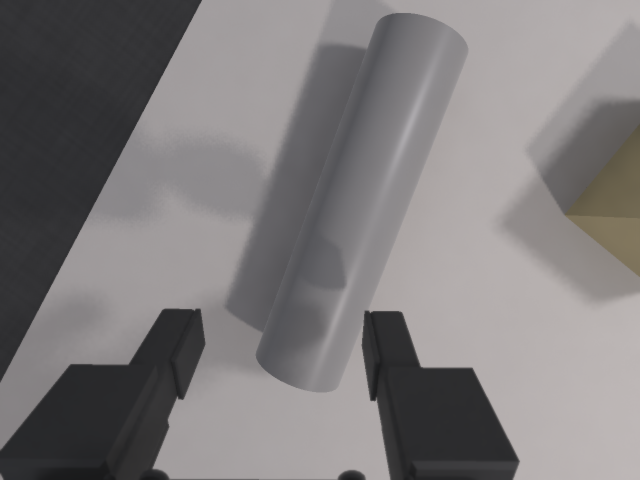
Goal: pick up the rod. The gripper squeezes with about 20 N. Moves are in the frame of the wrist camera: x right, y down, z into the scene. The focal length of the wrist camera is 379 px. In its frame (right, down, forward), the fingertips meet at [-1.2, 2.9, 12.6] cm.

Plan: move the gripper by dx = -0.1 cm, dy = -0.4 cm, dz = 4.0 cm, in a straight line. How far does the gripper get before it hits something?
About 2.9 cm

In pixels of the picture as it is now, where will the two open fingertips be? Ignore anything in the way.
[230, 297] and [351, 298]

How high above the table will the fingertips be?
2.7 cm

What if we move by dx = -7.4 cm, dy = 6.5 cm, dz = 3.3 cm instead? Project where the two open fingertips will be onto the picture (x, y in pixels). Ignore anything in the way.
[52, 464] and [179, 464]
